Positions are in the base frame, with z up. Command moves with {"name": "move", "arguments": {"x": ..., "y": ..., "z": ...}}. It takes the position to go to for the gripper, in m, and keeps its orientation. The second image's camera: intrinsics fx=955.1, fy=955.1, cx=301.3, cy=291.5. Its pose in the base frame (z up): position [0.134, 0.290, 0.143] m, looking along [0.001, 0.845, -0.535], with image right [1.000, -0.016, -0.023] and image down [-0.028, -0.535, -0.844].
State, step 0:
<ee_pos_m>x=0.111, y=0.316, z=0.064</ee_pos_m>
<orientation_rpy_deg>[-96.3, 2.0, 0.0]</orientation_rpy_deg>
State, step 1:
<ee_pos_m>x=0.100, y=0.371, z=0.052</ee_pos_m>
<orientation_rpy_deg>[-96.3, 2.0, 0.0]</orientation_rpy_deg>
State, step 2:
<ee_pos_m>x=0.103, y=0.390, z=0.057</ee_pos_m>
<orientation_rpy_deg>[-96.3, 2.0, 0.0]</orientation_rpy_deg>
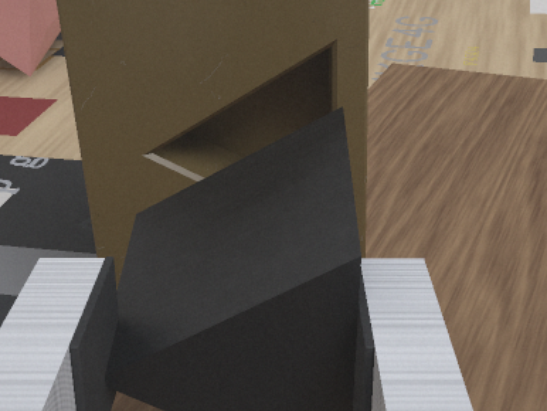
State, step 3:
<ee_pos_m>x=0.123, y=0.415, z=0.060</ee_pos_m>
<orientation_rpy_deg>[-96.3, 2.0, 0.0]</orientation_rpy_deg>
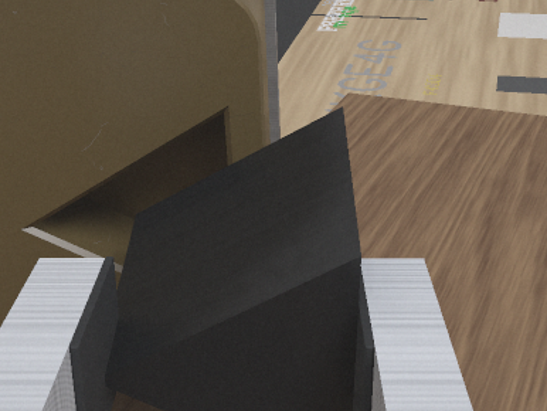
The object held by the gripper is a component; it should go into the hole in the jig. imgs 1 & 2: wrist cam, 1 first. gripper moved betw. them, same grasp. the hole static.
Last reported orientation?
[-96.3, 2.0, 0.0]
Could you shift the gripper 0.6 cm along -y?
{"name": "move", "arguments": {"x": 0.123, "y": 0.409, "z": 0.060}}
